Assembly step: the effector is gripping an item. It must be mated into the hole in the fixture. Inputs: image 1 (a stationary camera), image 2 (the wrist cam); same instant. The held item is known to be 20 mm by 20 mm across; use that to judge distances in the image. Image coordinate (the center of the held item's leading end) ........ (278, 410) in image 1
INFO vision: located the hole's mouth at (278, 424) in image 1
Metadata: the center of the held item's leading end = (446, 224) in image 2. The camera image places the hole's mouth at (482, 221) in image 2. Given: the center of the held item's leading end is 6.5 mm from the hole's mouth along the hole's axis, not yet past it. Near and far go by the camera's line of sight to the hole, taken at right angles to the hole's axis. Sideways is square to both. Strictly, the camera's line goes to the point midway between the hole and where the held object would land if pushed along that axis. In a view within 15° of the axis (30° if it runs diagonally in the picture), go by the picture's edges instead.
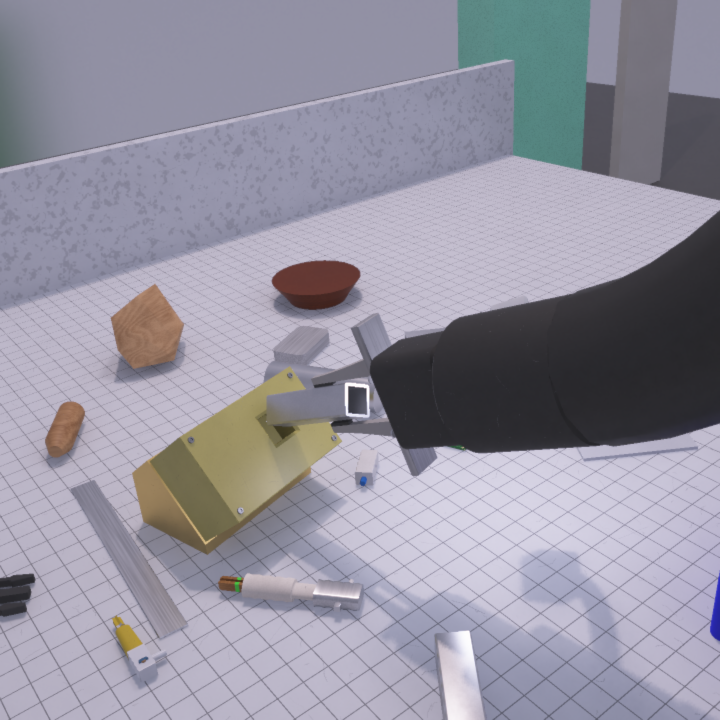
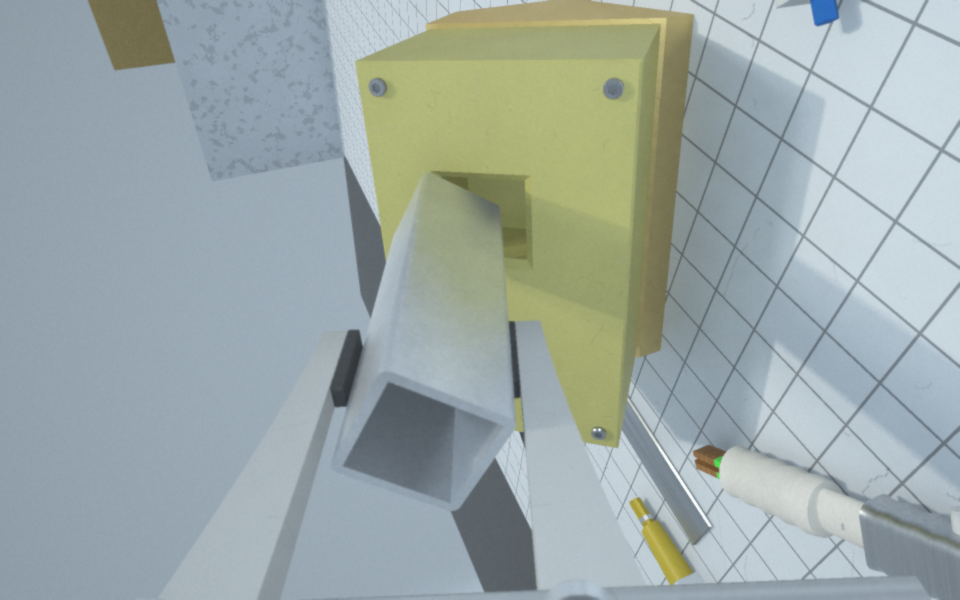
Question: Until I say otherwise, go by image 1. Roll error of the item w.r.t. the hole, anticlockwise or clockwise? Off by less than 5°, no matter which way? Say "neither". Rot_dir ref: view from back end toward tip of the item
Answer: Clockwise
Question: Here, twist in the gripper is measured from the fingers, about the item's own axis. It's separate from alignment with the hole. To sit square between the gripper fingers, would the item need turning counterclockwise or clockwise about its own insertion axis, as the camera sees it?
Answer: Counterclockwise
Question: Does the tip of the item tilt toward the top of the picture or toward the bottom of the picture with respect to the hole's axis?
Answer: Up
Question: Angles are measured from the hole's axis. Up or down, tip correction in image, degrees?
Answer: Down 18°
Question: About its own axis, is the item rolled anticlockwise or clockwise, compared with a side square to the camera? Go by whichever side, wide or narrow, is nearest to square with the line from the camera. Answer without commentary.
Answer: Clockwise
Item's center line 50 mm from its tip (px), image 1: (330, 404)
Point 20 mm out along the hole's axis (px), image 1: (293, 413)
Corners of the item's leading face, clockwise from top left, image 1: (266, 394), (289, 397), (290, 426), (266, 425)
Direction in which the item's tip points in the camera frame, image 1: [-0.71, 0.14, 0.69]
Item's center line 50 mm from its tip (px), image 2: (432, 345)
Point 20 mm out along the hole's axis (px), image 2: (454, 258)
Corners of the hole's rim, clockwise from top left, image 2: (438, 179), (522, 183), (525, 263), (446, 256)
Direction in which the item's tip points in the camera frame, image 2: [0.00, -0.51, 0.86]
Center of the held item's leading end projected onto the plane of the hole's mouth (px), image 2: (455, 213)
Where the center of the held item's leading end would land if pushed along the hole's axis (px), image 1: (273, 414)
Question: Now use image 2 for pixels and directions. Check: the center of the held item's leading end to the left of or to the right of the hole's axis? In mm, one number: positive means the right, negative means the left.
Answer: -6.4
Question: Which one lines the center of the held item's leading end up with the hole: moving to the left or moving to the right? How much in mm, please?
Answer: Right, 6.4 mm
